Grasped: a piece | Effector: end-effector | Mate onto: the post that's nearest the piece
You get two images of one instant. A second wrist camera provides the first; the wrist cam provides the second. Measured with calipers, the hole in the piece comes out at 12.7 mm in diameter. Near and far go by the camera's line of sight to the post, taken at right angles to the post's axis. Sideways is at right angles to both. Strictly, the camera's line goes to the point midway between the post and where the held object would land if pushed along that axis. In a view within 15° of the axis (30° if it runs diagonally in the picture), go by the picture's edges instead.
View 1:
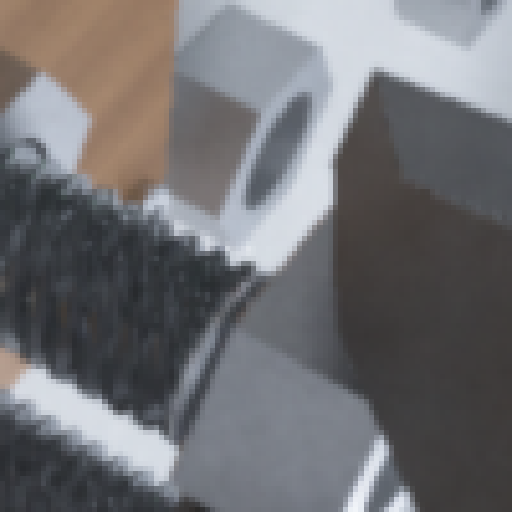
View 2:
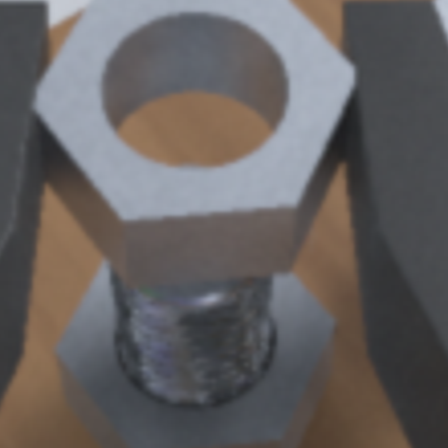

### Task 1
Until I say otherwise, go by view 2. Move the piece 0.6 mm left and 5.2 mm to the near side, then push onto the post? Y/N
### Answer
No. Tilt the piece's tail end 2.0° to the far side, pivoting on its leading end. Then make that move, and push it straight on.
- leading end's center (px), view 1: (269,353)
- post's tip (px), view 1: (230,363)
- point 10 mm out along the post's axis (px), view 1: (384,442)
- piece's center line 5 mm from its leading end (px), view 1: (341,393)
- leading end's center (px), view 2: (195,165)
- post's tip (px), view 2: (189,231)
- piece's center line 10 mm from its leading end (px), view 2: (194,90)
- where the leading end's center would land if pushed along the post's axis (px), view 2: (195,169)
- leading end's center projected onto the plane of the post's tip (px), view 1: (260,348)
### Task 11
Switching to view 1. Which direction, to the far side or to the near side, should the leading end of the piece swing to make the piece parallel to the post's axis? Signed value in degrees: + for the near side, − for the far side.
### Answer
1.2
